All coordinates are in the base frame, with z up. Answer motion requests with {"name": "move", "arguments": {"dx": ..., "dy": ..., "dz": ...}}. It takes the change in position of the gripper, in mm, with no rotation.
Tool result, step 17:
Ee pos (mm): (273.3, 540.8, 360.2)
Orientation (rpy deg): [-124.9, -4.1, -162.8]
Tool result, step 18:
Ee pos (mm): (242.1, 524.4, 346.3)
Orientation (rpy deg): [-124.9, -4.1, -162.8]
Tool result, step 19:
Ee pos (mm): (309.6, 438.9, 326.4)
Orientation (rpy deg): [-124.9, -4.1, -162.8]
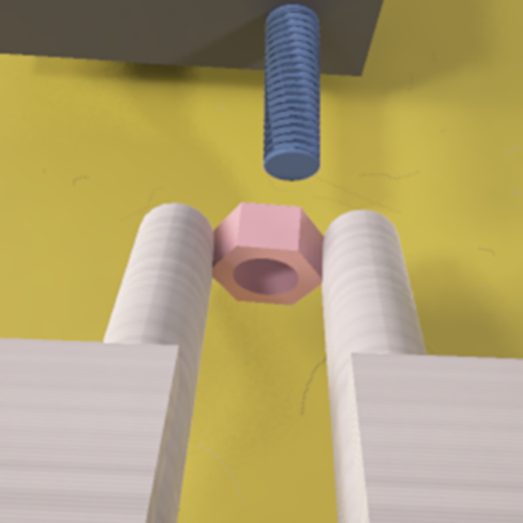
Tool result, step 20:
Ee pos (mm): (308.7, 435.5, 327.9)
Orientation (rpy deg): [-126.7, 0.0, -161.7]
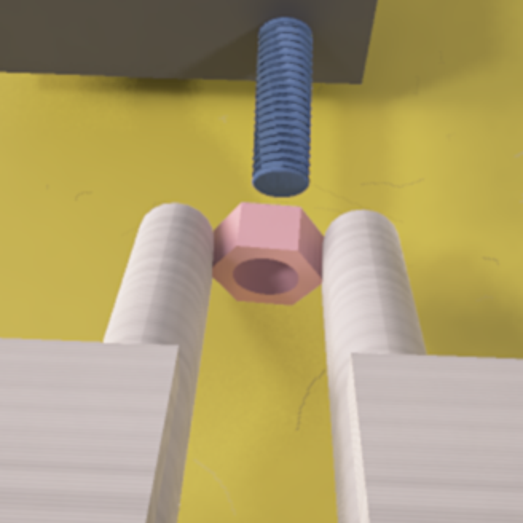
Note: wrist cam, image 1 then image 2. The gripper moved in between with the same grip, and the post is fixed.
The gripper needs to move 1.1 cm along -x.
{"name": "move", "arguments": {"dx": -11.0, "dy": 0.0, "dz": 0.0}}

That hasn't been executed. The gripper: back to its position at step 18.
{"name": "move", "arguments": {"dx": -66.6, "dy": 88.9, "dz": 18.4}}
